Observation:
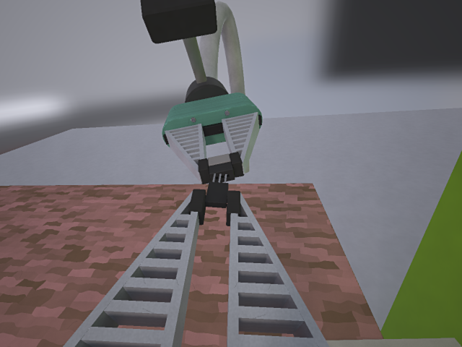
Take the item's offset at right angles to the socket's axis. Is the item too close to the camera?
Yes.
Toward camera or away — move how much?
4.0 mm away from the camera.
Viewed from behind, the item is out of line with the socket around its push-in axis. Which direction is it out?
Clockwise
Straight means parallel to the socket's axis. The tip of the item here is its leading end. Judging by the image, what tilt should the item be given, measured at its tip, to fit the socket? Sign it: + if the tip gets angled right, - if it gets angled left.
-12.9°
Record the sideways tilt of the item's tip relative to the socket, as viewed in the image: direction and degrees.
Right, 12.9°
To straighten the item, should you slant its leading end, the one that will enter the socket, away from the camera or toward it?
away
